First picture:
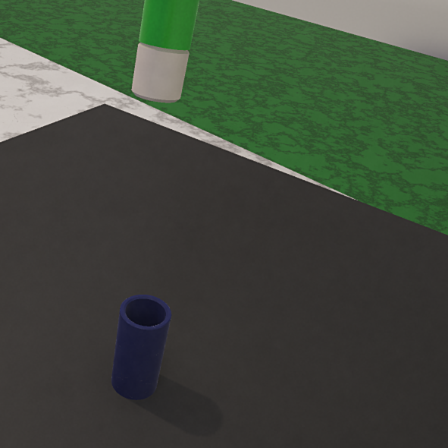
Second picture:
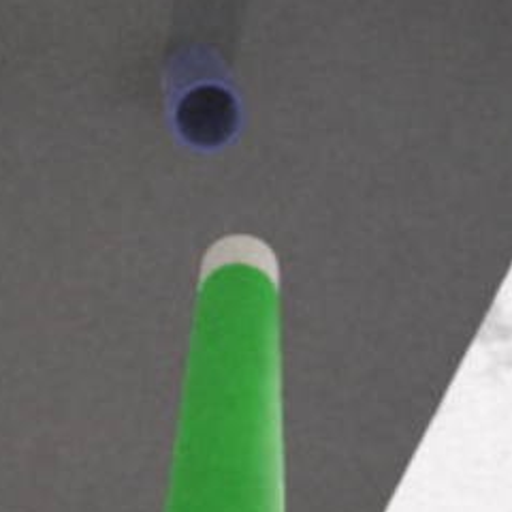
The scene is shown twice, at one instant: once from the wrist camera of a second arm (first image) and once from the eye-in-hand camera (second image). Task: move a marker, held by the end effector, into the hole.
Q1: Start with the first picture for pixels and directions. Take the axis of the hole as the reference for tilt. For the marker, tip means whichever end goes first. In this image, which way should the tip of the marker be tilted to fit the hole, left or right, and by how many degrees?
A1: Right, 2 degrees

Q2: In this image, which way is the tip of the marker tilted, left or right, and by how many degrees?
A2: Left, 2 degrees

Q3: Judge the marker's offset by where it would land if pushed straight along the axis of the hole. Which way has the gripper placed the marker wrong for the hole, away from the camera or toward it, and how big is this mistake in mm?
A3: Away from the camera, 2.5 mm.

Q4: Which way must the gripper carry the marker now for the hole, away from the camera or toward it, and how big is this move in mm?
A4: Toward the camera, 2.5 mm.

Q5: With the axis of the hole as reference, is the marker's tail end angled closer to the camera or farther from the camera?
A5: Farther

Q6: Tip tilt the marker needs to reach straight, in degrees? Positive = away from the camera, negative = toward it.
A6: +8°

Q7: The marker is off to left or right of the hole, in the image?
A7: Left
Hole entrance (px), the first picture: (145, 310)
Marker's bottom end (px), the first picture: (155, 96)
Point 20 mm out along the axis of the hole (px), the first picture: (152, 272)
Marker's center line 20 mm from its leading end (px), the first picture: (167, 25)
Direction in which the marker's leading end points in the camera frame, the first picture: [-0.14, 0.84, 0.53]
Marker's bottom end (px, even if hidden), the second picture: (239, 268)
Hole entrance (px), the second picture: (207, 116)
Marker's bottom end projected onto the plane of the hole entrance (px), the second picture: (204, 144)
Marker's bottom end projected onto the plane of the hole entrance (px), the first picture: (127, 304)
